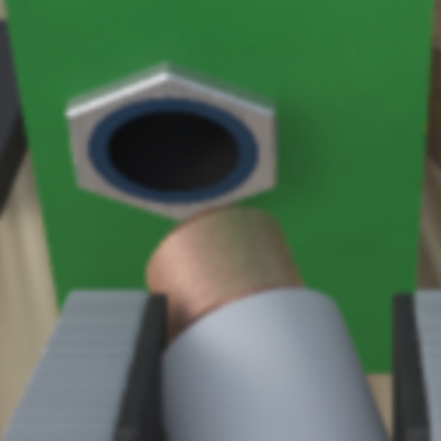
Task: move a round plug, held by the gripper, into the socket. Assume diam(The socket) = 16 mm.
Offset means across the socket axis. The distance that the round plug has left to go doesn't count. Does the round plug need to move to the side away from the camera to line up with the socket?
Yes

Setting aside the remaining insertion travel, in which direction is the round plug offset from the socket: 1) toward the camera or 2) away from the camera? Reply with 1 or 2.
1

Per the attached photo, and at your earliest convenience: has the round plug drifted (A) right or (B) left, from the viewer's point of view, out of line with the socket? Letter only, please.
A

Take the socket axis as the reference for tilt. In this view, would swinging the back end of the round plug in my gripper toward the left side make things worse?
No

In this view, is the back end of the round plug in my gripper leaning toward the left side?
No

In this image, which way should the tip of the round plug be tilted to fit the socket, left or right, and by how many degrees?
Right, 20 degrees
